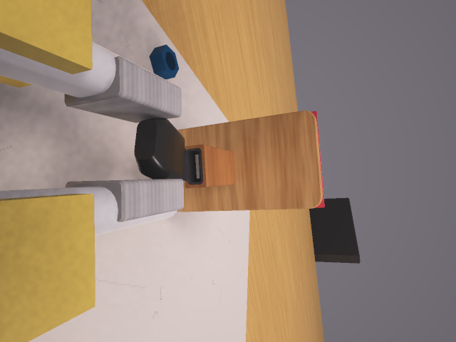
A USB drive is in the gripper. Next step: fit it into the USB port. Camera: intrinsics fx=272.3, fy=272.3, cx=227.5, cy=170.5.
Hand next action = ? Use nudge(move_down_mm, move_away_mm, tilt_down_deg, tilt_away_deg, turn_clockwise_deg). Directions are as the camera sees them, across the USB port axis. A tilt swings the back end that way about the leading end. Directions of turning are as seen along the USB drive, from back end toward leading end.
nudge(-0.5, -2.5, 13, 11, -3)
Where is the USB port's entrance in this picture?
(194, 166)
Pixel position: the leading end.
(182, 167)
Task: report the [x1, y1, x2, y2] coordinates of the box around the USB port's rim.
[188, 150, 201, 182]
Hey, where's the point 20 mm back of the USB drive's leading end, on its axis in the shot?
(162, 151)
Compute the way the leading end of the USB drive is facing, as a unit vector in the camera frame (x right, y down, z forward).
[0.16, 0.23, 0.96]
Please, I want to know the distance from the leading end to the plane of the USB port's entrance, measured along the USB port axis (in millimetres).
5
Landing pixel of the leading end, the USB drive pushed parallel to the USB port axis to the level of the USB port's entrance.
(189, 167)
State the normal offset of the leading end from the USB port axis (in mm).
3
